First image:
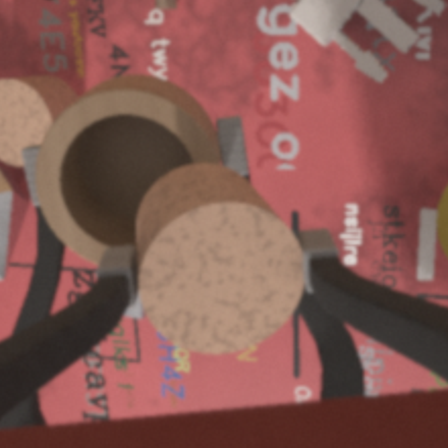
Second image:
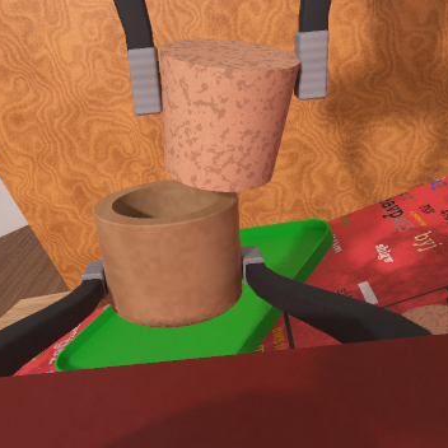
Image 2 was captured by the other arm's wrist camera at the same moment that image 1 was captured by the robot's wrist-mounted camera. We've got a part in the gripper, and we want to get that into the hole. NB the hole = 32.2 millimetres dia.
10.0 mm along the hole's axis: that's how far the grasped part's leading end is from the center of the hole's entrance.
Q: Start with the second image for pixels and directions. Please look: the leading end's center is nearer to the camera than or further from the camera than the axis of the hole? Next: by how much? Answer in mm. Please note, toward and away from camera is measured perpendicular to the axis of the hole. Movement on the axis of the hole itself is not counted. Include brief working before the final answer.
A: The second image: leading end at (218,168), hole at (165,199)
The first image: leading end at (201,226), hole at (129,184)
Let g be the gap along the axis, d the offset away from the second image's camera, and s the offset to the right in the second image
s ≈ 15.9 mm
In the second image it looks 6.6 mm out along the axis: 0.96 g + 0.29 d - 0.02 s = 6.6
In the first image it looks 1.8 mm out along the axis: 0.25 g - 0.82 d - 0.52 s = 1.8
Solving: g = 10.0 mm, d = -9.2 mm
=> nearer, 9.2 mm
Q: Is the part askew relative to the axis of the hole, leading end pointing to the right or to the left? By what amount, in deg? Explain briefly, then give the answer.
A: Leading end at (218,168)
20 mm back along its center line: (226,91)
If it were straight, that would be at (213,89)
The difference has a component of 11.9 px to the right
At about 3.99 px/mm, that's 11.9 / 3.99 = 3.0 mm
Its back end leans asin(3.0 / 20) = 9° that way, so its leading end points to the left
=> left, 9°
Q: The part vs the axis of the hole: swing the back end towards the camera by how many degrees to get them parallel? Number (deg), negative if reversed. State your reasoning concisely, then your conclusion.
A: If it were straight, the part would be seen about 76° from end-on
It's seen about 68° from end-on
Its back end leans 76 - 68 = 8° nearer to the camera, so its leading end points further from the camera
=> -8
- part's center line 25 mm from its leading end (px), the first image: (220,273)
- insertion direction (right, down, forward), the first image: [-0.05, -0.40, 0.92]
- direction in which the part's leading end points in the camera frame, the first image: [-0.22, -0.50, 0.84]
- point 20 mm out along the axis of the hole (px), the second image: (157,130)
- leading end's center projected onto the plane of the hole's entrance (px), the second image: (220,204)
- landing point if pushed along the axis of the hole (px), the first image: (202,214)
